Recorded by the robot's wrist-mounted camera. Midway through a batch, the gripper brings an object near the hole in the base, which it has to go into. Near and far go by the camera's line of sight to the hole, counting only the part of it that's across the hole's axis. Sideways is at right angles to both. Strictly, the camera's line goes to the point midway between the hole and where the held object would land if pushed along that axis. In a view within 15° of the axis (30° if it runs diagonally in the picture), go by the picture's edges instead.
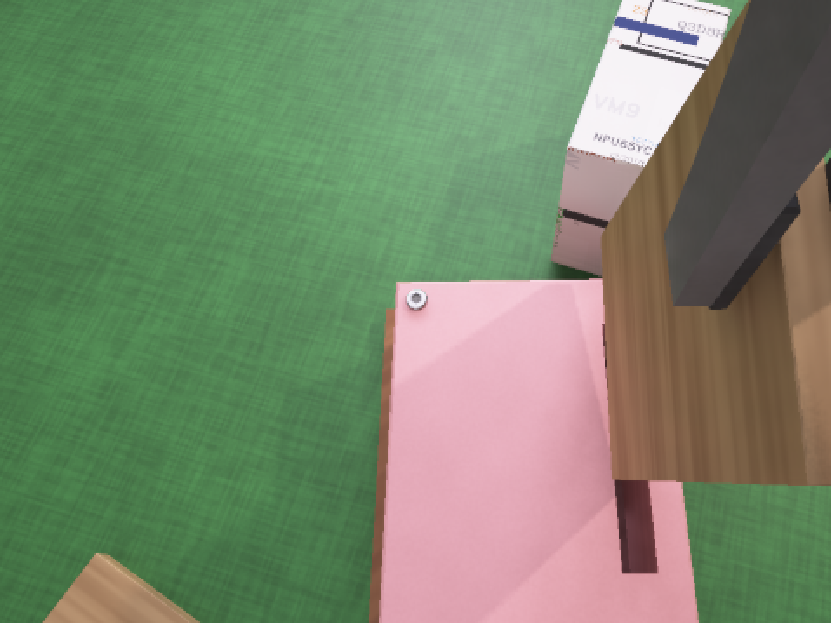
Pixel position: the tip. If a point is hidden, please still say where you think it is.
(619, 353)
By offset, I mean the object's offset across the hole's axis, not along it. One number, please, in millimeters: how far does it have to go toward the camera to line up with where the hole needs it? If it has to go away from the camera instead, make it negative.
+13.4 mm
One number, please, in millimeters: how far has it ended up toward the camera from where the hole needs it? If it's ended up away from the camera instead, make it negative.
-13.4 mm
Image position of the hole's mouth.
(628, 439)
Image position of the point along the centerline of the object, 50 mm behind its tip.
(697, 296)
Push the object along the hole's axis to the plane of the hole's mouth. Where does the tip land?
(612, 366)
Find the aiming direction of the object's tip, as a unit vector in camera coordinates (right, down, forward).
[-0.05, 0.24, 0.97]
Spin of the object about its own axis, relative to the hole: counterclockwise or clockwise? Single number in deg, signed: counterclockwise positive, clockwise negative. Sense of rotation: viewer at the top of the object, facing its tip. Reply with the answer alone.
0
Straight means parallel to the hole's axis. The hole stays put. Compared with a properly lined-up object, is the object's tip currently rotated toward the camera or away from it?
The tip is rotated 6° away from the camera.
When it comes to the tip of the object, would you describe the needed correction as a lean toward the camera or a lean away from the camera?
Toward
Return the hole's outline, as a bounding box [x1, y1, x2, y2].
[601, 323, 658, 573]
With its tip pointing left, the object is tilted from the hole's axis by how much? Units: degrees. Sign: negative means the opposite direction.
9
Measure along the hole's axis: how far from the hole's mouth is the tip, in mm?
9.2 mm
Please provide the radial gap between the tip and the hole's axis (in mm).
17.6 mm
